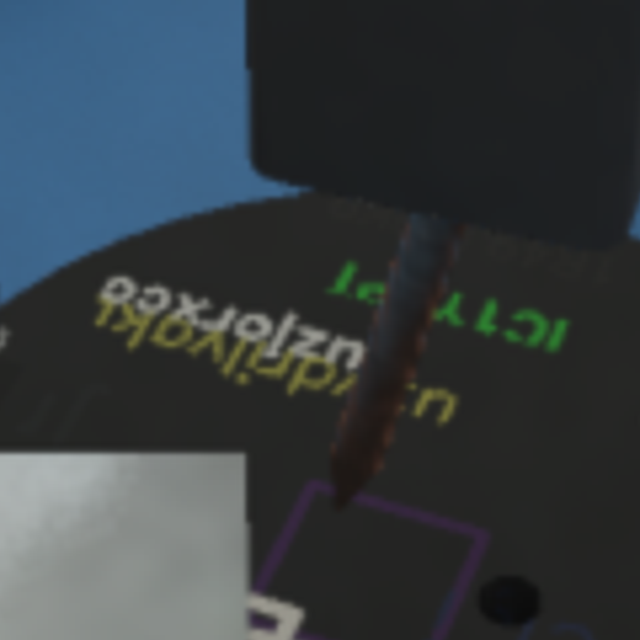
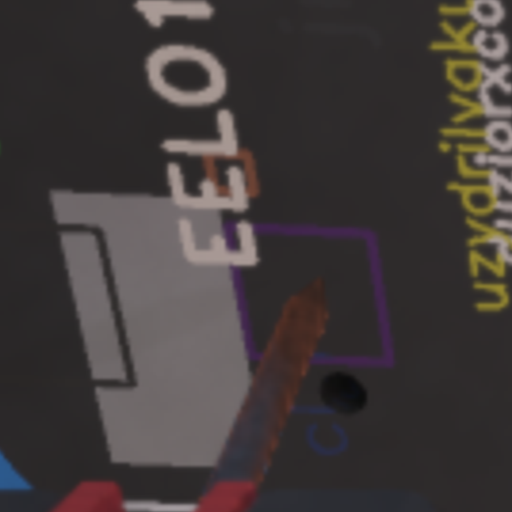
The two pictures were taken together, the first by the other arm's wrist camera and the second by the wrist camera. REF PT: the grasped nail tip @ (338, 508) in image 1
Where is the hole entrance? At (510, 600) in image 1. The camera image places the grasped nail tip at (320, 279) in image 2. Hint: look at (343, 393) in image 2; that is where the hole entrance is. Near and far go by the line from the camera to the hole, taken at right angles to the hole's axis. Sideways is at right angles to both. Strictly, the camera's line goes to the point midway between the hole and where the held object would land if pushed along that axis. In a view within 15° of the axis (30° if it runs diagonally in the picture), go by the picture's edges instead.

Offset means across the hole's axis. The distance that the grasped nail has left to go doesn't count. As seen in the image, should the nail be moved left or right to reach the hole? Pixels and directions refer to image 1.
Right
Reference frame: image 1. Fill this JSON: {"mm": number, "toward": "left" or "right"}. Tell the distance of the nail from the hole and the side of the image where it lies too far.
{"mm": 9.5, "toward": "left"}
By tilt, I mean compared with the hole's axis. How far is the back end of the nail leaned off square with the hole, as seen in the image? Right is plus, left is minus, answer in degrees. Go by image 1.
13°
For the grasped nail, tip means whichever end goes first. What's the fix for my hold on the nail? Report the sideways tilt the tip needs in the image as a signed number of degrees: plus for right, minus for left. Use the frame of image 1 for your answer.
13°
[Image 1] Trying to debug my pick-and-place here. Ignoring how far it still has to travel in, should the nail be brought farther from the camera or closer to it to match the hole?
Closer
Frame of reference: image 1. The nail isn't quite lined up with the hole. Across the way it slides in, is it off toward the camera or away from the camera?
away
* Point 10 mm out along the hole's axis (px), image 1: (518, 478)
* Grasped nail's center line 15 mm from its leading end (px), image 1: (402, 322)
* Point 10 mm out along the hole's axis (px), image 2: (295, 450)
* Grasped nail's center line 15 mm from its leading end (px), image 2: (269, 400)
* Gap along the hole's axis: 2.5 mm
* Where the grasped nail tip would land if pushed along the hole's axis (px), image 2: (332, 267)
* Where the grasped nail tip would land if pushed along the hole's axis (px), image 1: (338, 538)
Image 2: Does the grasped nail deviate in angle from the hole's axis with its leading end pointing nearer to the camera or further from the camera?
Nearer
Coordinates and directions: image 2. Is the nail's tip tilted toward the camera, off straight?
Yes.
